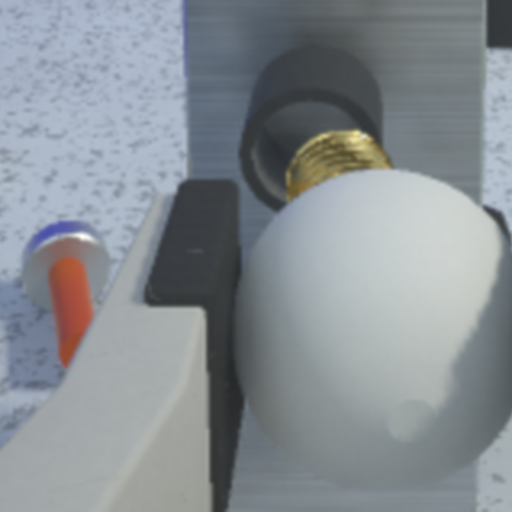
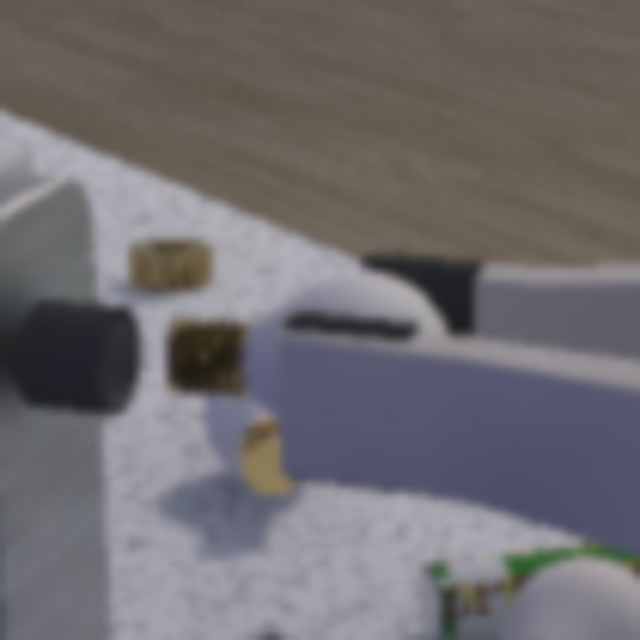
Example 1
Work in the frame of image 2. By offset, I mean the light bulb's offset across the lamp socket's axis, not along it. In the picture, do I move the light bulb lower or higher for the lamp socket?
Move it lower in the picture.
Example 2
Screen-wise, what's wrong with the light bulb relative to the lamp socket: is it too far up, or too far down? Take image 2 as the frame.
It's too far up on the screen.
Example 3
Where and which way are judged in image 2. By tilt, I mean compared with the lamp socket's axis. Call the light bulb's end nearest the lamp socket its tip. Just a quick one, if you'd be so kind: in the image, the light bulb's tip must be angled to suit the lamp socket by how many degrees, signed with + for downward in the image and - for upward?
-3°
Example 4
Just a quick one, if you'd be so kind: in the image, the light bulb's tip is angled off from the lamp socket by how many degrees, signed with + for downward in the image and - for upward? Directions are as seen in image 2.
+3°
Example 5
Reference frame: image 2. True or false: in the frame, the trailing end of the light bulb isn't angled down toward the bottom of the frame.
True
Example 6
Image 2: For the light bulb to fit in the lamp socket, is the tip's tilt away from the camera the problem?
No
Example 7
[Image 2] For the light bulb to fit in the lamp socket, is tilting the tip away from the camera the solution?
Yes
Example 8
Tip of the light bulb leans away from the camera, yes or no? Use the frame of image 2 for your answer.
No
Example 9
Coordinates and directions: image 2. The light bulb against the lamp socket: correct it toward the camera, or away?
toward the camera
